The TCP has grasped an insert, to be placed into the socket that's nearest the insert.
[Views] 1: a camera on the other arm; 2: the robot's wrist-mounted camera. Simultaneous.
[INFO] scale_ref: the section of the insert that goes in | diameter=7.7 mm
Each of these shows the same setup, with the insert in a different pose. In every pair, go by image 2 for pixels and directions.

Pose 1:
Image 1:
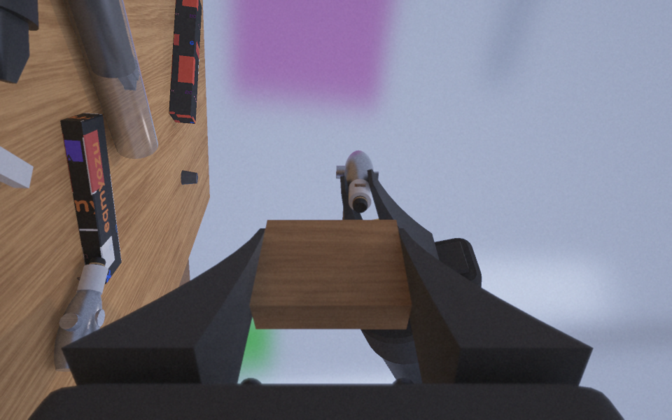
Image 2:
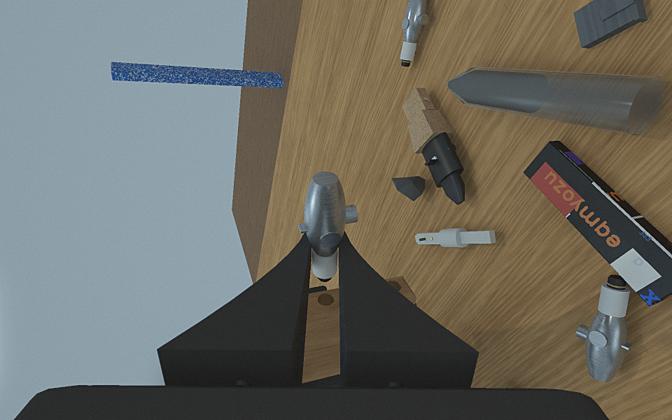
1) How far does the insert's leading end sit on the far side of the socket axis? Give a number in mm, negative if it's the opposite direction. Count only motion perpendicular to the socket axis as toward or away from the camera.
4.4

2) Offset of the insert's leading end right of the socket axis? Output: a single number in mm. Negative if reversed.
-0.8

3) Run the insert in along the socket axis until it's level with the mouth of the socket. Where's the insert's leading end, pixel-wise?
[324, 292]

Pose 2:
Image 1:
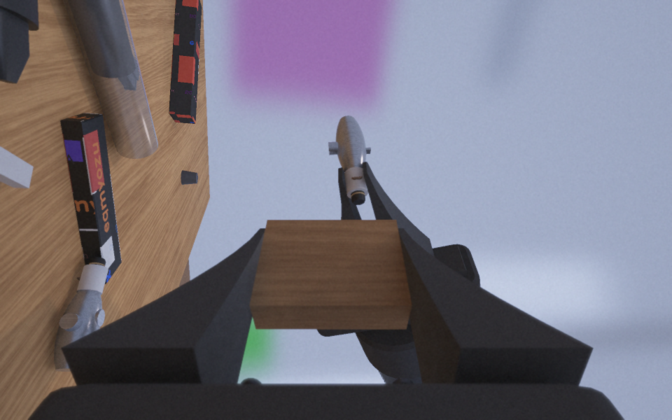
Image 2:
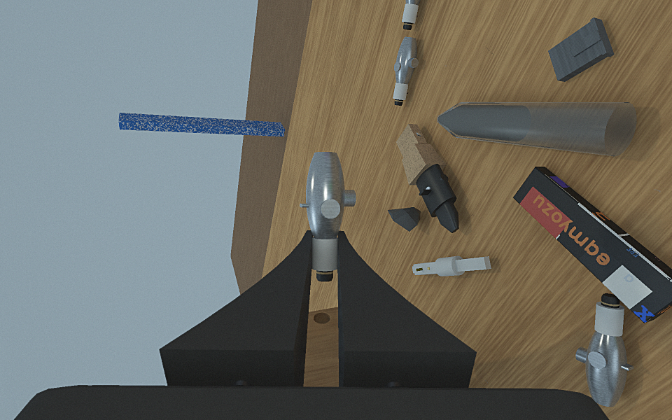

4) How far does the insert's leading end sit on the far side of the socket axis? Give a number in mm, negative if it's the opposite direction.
-3.9

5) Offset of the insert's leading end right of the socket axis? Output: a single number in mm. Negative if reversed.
1.1

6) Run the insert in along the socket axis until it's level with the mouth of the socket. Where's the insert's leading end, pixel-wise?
[324, 323]

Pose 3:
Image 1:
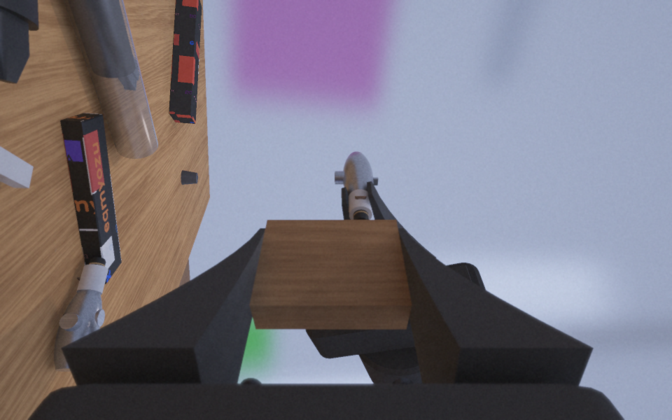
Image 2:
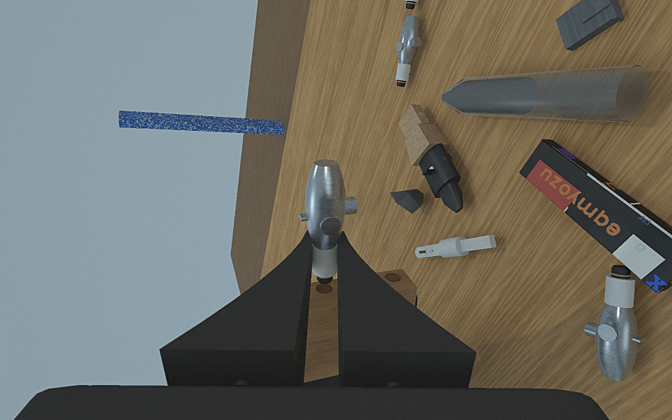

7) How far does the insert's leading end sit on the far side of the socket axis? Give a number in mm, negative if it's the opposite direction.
0.0

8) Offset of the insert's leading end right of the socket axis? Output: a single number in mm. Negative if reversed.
0.0

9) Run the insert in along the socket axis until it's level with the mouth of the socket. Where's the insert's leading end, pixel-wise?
[324, 288]

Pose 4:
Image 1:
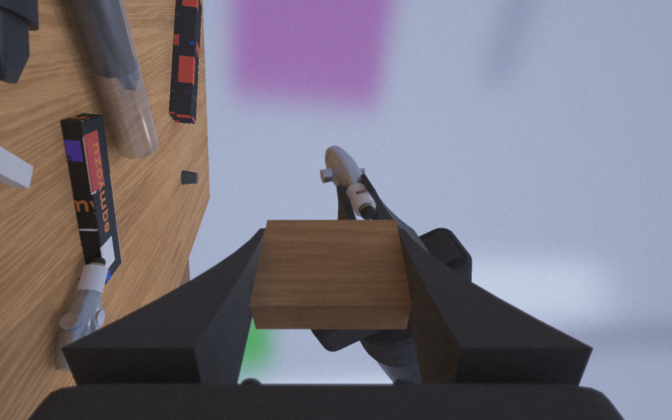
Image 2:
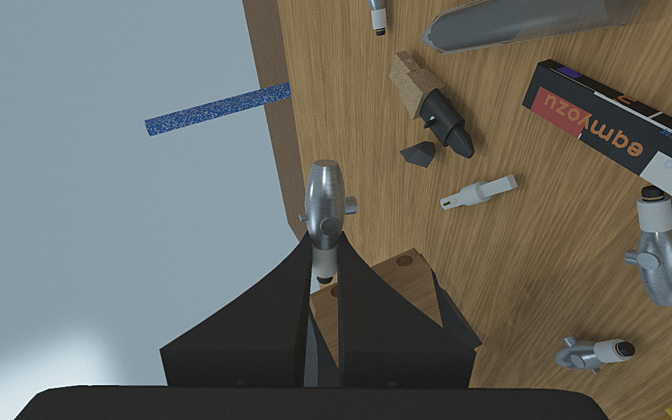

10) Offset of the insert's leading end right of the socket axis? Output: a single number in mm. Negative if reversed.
-4.4

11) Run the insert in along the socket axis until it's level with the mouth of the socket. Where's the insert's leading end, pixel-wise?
[330, 293]

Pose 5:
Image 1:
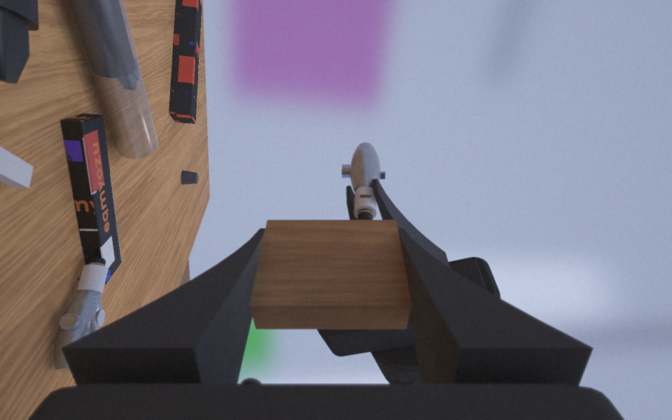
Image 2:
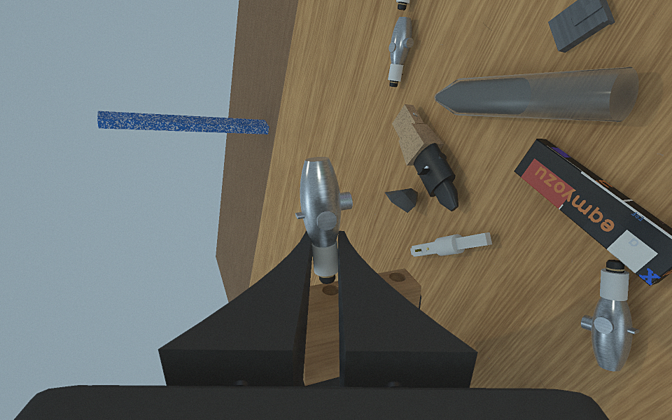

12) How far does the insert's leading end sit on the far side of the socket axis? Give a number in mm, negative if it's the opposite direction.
-2.0

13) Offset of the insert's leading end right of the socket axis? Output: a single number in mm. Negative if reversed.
-1.6

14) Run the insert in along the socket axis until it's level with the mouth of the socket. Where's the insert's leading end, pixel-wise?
[327, 292]
